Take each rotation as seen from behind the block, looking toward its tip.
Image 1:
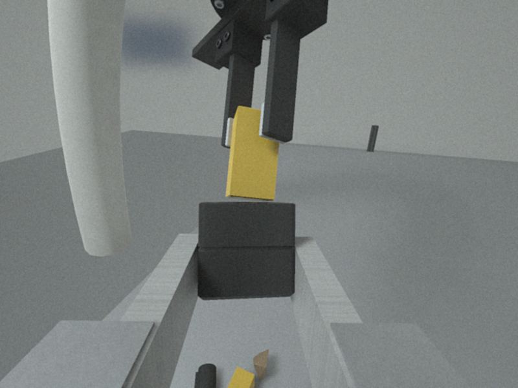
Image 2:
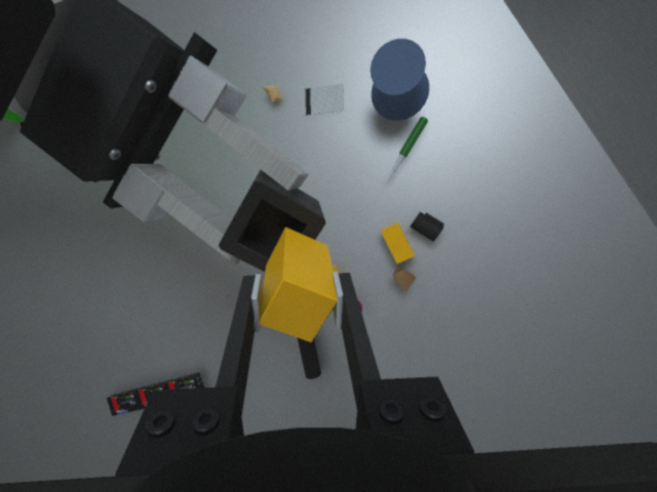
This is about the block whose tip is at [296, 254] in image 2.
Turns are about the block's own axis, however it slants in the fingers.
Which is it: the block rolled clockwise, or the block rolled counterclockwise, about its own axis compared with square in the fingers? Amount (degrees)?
27 degrees clockwise

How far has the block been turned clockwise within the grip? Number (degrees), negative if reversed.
+27
